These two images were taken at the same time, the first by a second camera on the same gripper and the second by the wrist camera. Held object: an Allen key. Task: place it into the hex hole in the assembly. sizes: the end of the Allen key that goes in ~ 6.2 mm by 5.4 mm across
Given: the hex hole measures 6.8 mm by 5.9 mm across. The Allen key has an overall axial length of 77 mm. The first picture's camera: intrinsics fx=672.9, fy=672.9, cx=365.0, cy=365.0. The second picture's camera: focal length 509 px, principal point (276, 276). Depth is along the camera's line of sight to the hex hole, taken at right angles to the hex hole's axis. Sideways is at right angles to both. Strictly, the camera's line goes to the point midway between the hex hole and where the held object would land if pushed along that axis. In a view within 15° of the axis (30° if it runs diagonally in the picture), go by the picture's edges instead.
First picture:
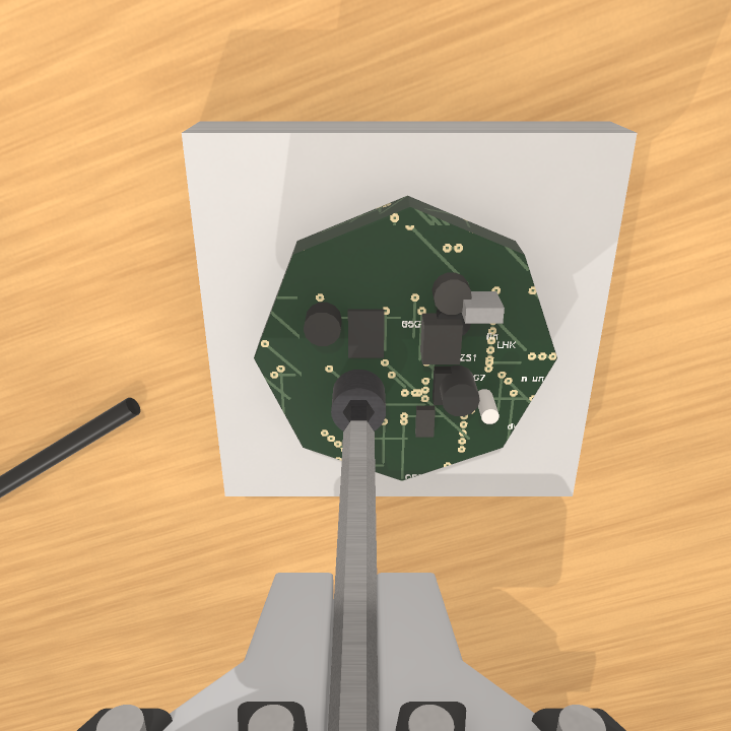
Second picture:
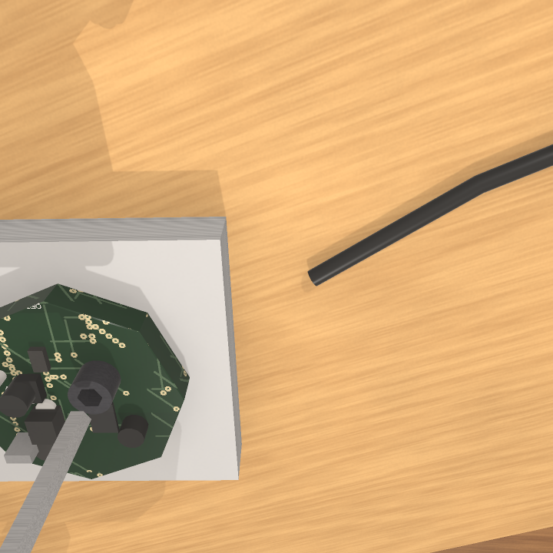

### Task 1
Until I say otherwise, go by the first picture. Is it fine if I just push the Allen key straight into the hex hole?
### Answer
Yes. It's lined up and straight, so slide it straight in.

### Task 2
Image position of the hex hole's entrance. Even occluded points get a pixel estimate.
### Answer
(358, 412)

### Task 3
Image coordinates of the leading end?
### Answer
(358, 431)

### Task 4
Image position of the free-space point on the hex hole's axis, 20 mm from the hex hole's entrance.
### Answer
(357, 468)

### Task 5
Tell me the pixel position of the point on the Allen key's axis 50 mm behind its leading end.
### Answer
(355, 632)

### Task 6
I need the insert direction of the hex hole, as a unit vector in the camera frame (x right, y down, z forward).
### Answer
[0.00, -0.46, 0.89]

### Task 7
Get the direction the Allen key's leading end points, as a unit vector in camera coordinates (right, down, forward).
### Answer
[0.00, -0.46, 0.89]

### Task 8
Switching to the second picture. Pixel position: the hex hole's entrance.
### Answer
(89, 397)

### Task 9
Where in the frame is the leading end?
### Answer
(79, 418)

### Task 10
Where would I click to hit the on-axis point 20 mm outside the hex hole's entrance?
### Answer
(60, 457)

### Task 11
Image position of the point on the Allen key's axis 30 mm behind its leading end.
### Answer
(27, 526)

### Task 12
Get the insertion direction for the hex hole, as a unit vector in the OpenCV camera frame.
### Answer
[0.01, -0.47, 0.88]

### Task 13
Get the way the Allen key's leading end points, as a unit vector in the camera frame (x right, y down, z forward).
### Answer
[0.01, -0.47, 0.88]

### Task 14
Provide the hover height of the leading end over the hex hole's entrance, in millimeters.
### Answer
7 mm

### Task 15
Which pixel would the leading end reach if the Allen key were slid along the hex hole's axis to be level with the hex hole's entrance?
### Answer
(89, 398)

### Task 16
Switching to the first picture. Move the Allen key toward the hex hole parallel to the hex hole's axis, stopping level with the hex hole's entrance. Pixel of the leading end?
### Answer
(359, 411)

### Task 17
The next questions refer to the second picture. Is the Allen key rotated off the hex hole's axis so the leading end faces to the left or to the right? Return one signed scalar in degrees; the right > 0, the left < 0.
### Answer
0
